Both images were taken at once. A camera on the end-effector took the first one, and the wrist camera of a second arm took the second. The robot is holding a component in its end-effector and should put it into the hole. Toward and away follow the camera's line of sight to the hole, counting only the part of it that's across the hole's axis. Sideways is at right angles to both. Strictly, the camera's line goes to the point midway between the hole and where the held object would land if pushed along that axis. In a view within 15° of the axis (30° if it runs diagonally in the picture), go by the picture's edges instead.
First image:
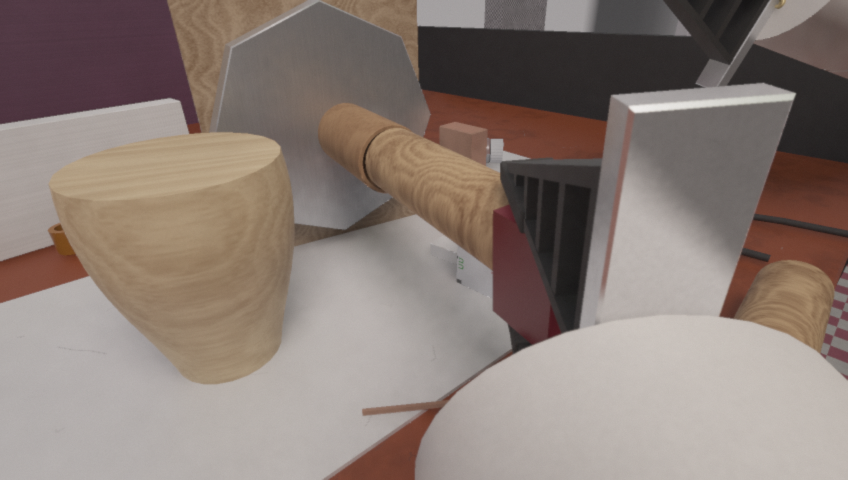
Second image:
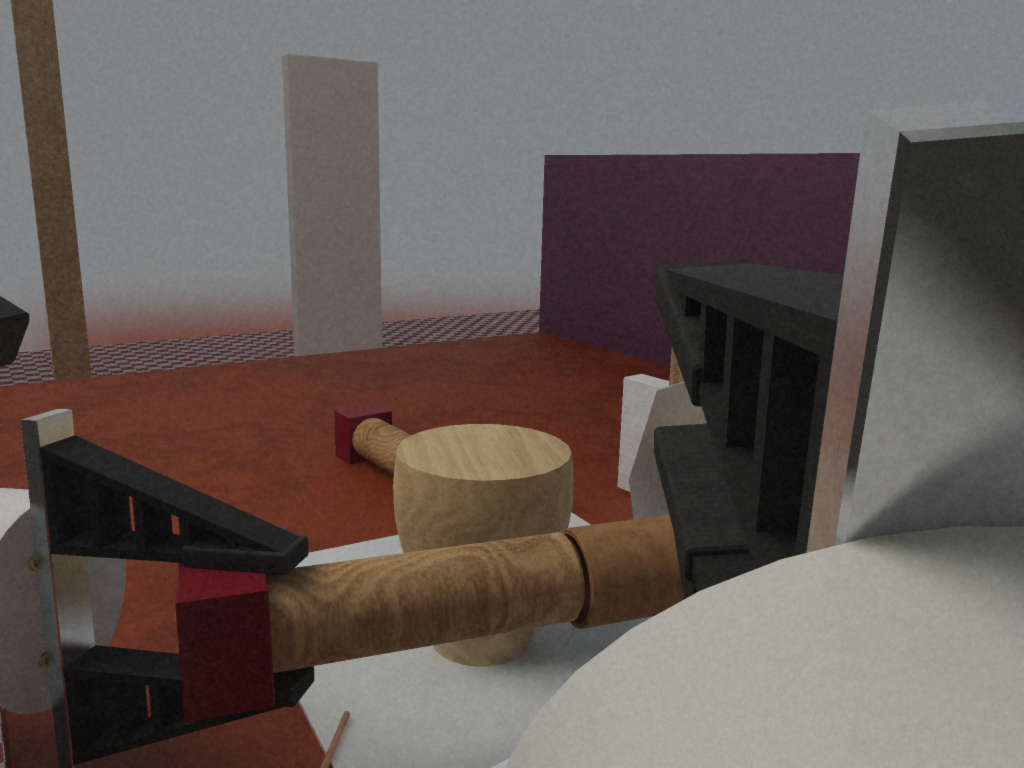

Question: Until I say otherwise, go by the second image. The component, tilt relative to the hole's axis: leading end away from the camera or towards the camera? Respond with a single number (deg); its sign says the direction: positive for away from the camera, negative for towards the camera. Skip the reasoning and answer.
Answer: 0

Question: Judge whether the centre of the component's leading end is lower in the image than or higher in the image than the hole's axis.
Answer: Higher

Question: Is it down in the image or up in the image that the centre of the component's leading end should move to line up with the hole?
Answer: Down

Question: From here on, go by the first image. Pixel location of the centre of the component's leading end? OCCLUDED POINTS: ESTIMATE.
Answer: (393, 158)

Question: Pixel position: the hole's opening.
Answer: (391, 160)

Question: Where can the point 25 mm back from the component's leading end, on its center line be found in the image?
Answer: (417, 172)

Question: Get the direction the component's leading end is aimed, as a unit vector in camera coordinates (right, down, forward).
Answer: [-0.50, -0.41, 0.76]

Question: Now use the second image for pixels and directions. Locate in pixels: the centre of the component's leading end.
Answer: (568, 575)

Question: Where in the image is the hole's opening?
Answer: (571, 578)

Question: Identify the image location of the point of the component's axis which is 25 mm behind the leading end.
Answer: (502, 585)

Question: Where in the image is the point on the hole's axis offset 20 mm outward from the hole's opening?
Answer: (519, 586)

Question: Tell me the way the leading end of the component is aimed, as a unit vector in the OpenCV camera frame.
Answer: [0.94, -0.06, 0.34]

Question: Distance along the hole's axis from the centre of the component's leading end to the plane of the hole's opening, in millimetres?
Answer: 1.5 mm

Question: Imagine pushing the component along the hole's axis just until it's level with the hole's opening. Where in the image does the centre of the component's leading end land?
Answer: (571, 575)

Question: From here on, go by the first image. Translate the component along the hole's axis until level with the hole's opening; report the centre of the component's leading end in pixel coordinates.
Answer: (391, 157)
